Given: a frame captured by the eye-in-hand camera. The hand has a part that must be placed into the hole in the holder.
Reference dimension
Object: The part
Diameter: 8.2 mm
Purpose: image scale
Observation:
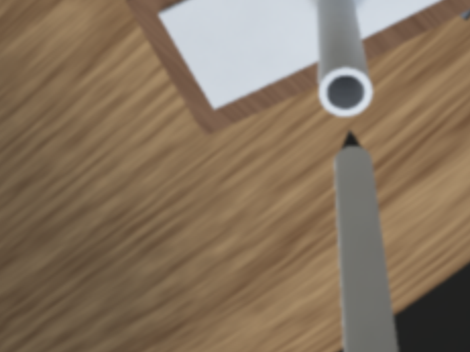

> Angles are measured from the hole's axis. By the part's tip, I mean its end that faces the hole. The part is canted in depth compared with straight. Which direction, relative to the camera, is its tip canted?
Toward the camera
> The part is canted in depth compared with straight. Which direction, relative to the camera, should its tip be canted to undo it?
Away from the camera
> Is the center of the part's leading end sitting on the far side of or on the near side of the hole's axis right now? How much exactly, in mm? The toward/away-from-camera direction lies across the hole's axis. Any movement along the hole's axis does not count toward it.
0 mm
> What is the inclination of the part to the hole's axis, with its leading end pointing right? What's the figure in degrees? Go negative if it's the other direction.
0.6
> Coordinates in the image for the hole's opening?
[345, 92]
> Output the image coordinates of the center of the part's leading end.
[350, 131]
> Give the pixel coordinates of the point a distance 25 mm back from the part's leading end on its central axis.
[355, 187]
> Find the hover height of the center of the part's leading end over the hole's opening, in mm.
23
